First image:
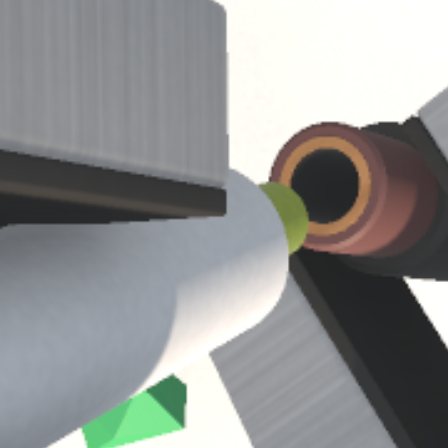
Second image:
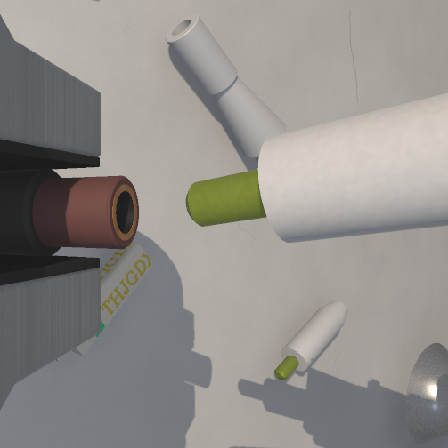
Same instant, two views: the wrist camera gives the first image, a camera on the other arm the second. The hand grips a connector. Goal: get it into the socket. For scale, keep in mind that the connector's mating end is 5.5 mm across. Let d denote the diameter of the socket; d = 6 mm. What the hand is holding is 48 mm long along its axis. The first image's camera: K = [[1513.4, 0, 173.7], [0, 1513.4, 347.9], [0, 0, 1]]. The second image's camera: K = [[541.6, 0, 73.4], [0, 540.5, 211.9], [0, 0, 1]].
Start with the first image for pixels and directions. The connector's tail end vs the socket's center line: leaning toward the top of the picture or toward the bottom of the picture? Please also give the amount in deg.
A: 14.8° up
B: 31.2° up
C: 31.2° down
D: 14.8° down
D

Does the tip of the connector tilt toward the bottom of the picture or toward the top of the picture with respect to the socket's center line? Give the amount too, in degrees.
up, 14.8°

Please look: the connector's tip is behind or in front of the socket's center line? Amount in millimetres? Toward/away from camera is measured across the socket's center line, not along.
in front, 2 mm

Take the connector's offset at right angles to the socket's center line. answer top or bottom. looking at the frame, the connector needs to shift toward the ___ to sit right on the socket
top

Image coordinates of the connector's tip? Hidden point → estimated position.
[277, 217]

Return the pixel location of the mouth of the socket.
[324, 185]

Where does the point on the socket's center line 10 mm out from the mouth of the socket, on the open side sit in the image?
[269, 174]

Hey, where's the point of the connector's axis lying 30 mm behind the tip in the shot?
[51, 322]

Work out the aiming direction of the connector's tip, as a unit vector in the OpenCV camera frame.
[0.48, -0.27, 0.84]

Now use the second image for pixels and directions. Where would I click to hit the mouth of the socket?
[125, 212]

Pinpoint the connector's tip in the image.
[194, 205]

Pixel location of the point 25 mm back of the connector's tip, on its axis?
[433, 162]

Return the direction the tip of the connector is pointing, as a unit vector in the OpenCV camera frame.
[-0.72, 0.15, 0.68]

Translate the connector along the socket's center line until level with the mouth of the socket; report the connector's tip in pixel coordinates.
[114, 205]

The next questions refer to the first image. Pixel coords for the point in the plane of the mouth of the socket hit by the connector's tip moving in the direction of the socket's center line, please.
[337, 226]
